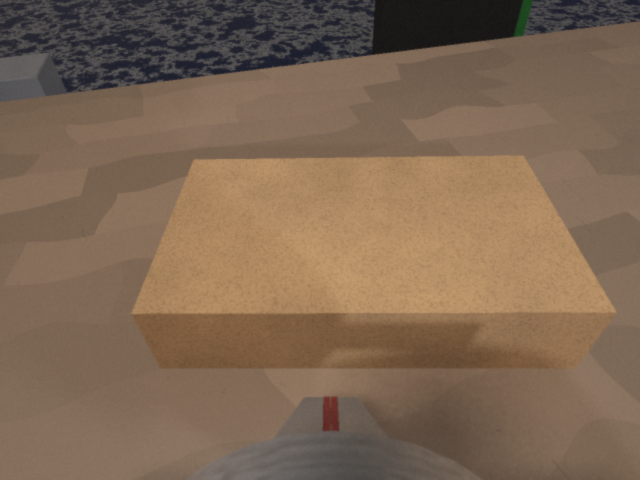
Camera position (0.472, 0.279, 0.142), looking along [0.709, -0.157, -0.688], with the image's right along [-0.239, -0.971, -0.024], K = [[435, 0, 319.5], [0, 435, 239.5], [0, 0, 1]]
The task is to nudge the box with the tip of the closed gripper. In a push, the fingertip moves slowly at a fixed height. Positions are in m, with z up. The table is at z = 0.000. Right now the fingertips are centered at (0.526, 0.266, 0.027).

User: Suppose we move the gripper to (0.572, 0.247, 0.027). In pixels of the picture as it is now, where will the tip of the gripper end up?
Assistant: (348, 271)

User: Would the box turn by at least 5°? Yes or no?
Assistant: No

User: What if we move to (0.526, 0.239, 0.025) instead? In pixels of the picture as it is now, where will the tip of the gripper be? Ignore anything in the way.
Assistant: (419, 386)

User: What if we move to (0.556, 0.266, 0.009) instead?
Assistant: (309, 349)

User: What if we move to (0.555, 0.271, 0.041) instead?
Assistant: (287, 297)

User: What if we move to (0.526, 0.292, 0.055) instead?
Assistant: (212, 375)

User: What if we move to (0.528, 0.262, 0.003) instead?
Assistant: (338, 431)
